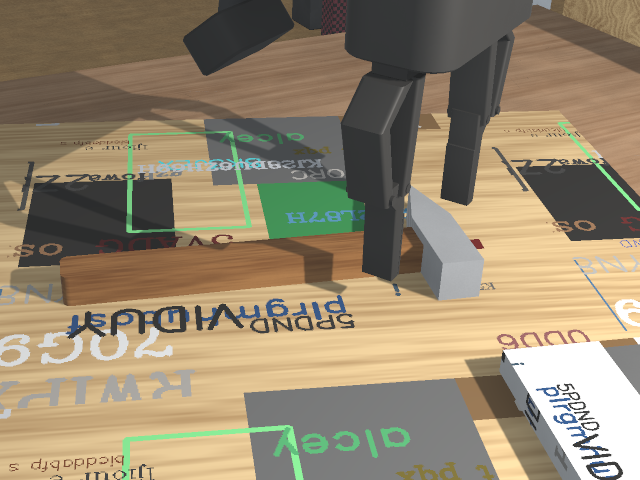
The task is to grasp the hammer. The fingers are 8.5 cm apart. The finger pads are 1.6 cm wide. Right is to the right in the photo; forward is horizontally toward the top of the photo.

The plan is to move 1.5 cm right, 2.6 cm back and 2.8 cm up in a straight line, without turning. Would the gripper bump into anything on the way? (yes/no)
no
